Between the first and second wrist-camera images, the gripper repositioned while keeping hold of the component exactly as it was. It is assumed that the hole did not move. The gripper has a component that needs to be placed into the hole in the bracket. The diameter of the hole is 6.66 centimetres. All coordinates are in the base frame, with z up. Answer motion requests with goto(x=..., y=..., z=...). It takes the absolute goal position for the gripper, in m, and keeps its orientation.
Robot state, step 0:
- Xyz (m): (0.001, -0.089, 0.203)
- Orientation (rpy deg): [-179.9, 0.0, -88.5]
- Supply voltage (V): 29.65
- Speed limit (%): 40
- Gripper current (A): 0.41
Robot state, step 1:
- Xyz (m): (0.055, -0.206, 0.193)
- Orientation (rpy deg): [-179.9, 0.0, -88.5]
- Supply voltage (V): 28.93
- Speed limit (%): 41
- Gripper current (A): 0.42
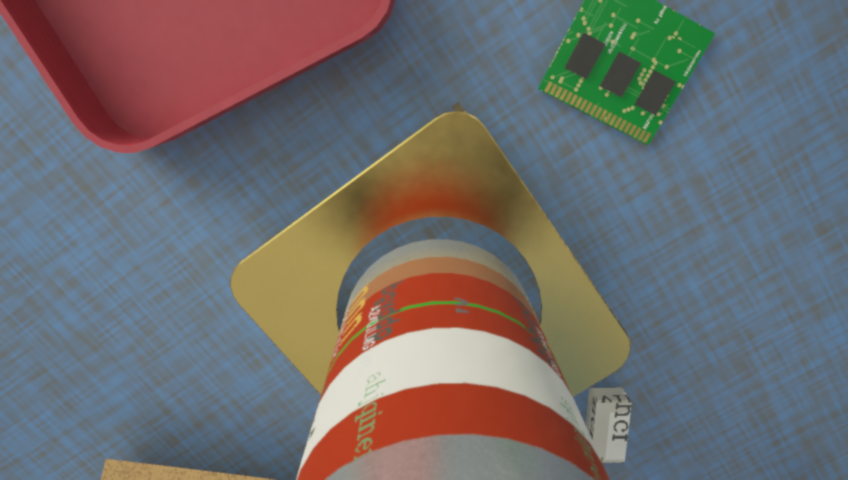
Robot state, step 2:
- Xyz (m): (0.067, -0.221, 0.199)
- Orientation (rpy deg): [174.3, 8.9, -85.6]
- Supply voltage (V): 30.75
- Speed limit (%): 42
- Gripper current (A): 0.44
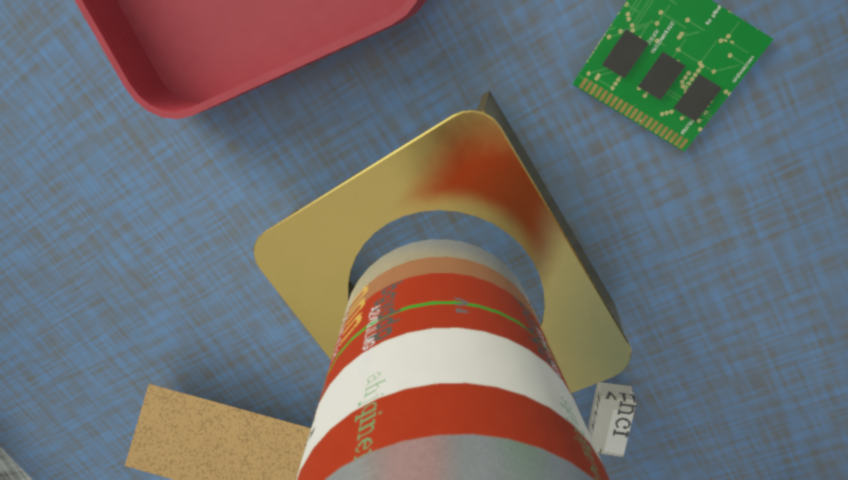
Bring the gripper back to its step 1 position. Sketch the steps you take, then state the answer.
Now at (0.067, -0.221, 0.199)
Move by (-0.012, 0.015, -0.006)
x: 0.067 - 0.012 = 0.055
y: -0.221 + 0.015 = -0.206
z: 0.199 - 0.006 = 0.193
So: goto(x=0.055, y=-0.206, z=0.193)
